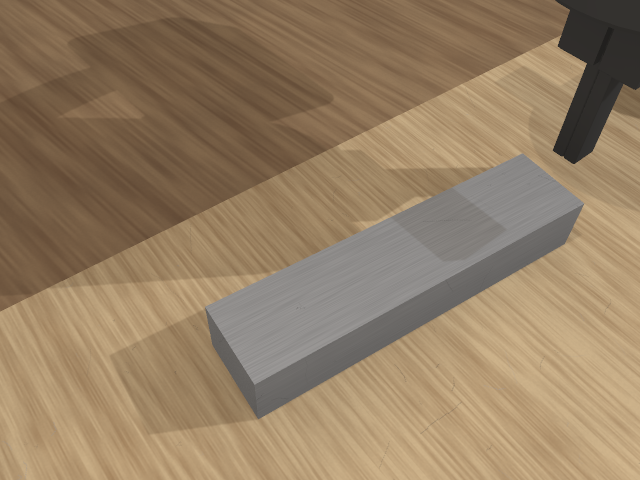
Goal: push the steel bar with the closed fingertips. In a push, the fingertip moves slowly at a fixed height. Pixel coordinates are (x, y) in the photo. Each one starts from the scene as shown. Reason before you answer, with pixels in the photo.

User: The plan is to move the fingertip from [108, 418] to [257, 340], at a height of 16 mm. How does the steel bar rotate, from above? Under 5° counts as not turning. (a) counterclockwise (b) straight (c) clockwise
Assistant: Center of mass: [404, 271]
The line of the push goes through the center of mass.
That leaves almost no lever to turn it.
Answer: b

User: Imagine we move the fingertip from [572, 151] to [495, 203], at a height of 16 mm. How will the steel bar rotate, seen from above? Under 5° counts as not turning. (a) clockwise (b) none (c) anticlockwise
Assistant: Center of mass: [404, 271]
The line of the push goes through the center of mass.
That leaves almost no lever to turn it.
Answer: b

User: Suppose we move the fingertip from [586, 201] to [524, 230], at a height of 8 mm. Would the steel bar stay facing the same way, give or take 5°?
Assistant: Center of mass: [404, 271]
Looking along the push, its line passes 3 mm left of the center of mass.
That leaves almost no lever to turn it.
Answer: Yes.

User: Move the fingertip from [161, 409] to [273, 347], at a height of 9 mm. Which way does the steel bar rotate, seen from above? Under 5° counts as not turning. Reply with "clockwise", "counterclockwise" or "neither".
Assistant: Center of mass: [404, 271]
The line of the push goes through the center of mass.
That leaves almost no lever to turn it.
Answer: neither

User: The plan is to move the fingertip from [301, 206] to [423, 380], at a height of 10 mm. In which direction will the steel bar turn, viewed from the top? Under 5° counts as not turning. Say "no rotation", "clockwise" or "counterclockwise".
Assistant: Center of mass: [404, 271]
Looking along the push, its line passes 18 mm right of the center of mass.
Pushing on the right turns it counterclockwise.
Answer: counterclockwise

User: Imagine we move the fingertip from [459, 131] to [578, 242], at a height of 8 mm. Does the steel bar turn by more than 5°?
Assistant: Center of mass: [404, 271]
Looking along the push, its line passes 69 mm left of the center of mass.
Pushing on the left turns it clockwise.
Answer: Yes.

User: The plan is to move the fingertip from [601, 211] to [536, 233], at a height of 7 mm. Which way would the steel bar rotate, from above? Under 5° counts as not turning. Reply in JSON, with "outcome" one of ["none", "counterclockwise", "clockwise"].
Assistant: Center of mass: [404, 271]
The line of the push goes through the center of mass.
That leaves almost no lever to turn it.
Answer: {"outcome": "none"}

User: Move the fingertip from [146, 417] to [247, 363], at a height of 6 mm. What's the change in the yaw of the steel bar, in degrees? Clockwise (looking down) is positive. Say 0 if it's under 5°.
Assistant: Center of mass: [404, 271]
The line of the push goes through the center of mass.
That leaves almost no lever to turn it.
Answer: 0
